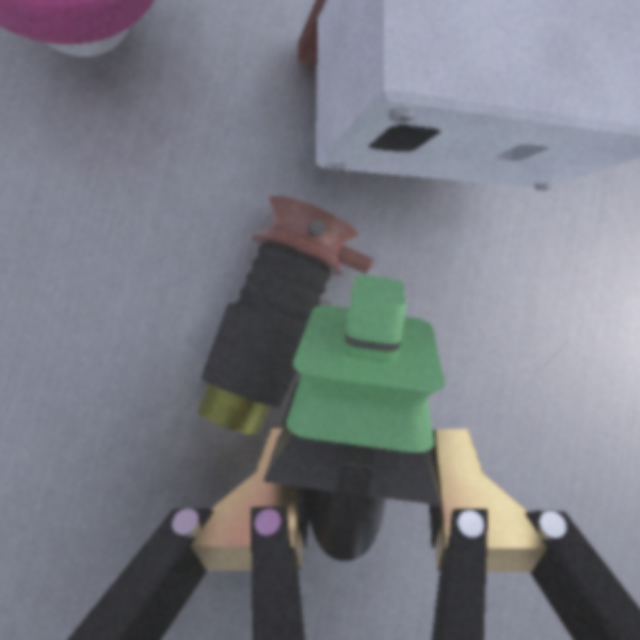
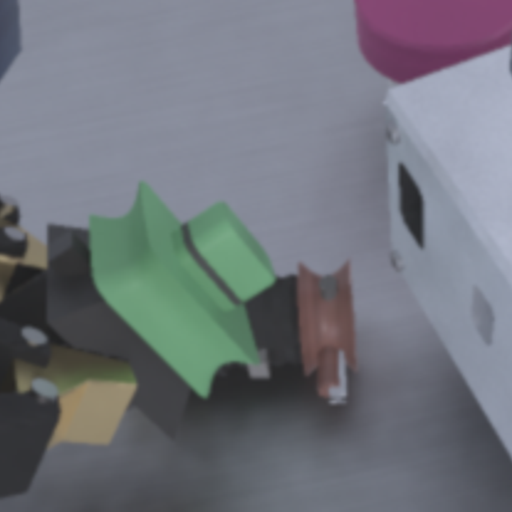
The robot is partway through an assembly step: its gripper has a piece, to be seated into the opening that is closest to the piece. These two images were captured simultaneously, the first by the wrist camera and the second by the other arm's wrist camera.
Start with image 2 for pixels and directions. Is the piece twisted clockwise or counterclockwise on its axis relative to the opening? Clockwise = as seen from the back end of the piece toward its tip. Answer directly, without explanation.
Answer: Counterclockwise
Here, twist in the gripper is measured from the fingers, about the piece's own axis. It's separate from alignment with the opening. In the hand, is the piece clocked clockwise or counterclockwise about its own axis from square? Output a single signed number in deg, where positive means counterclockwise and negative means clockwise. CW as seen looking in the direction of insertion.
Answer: 1
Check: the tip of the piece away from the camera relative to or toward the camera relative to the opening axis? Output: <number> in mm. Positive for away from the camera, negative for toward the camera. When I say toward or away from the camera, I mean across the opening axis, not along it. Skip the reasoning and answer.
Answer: 2.2
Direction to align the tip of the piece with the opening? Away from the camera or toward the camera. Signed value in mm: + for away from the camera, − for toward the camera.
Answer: -2.2
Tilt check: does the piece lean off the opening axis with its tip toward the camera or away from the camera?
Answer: Toward
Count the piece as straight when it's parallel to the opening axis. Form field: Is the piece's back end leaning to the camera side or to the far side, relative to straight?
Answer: The back end leans 18° to the far side.
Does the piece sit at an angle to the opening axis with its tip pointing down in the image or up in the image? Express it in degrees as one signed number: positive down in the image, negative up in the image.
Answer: -12
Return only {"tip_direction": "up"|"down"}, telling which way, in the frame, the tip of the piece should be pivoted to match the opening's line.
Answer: {"tip_direction": "down"}
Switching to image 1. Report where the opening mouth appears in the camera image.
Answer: (402, 139)
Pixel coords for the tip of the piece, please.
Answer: (379, 288)
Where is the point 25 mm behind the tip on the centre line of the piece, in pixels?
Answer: (362, 398)
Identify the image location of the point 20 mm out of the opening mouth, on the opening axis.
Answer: (402, 232)
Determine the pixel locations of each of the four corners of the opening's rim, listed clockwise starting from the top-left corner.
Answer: (364, 148), (393, 122), (446, 129), (410, 153)
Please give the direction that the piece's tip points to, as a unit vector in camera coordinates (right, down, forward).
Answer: [0.14, -0.95, -0.27]
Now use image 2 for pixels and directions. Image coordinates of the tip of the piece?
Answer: (249, 240)
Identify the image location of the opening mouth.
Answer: (411, 206)
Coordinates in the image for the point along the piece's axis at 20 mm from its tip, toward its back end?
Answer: (165, 294)
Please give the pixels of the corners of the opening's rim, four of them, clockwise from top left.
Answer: (397, 155), (424, 195), (424, 255), (399, 216)
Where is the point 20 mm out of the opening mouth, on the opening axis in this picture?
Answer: (317, 242)
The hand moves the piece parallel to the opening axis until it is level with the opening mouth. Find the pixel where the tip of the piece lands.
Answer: (399, 183)
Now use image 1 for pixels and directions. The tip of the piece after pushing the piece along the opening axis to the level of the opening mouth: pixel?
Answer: (380, 134)
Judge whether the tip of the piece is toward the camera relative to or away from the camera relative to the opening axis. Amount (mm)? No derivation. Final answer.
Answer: 3.2 mm toward
